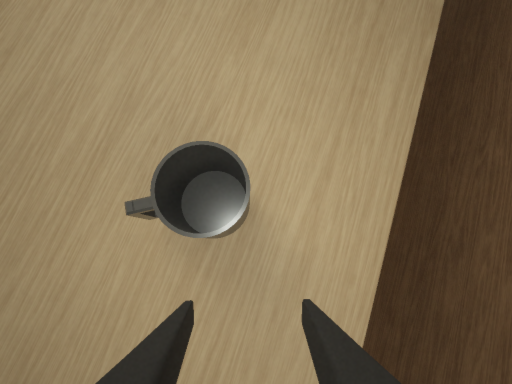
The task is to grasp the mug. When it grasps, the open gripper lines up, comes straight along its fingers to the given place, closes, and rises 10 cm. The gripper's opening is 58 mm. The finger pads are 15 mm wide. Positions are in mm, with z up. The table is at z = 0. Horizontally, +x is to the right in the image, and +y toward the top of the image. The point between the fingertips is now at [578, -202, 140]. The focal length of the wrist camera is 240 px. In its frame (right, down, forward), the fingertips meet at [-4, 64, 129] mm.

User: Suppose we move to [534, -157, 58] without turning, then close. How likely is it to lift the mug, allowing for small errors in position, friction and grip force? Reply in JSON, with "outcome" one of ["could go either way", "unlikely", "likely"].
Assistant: {"outcome": "unlikely"}

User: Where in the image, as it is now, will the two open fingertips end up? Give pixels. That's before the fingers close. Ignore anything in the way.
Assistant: [167, 231] and [231, 231]

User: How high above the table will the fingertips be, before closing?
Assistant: 58 mm

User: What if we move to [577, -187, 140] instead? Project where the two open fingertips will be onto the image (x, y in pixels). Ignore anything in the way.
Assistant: [192, 281] and [298, 280]

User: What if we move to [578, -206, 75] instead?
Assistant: [211, 293] and [284, 292]

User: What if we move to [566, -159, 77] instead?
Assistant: [198, 232] and [268, 232]

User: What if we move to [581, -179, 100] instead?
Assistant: [212, 260] and [293, 260]

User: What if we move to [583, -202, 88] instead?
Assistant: [215, 291] and [292, 290]

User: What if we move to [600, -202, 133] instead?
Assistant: [235, 307] and [336, 306]

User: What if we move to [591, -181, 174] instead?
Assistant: [210, 281] and [349, 280]
